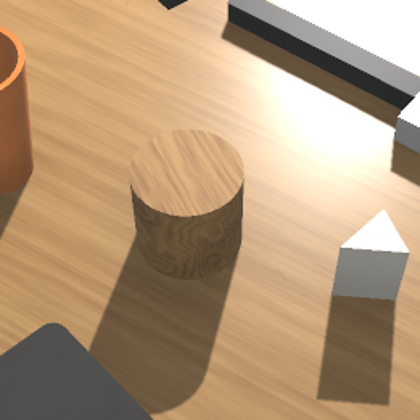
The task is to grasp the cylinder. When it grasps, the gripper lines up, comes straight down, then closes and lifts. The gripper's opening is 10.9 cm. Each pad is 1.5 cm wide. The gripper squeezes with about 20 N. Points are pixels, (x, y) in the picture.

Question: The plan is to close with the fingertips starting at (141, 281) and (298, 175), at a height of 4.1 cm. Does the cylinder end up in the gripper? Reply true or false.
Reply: false
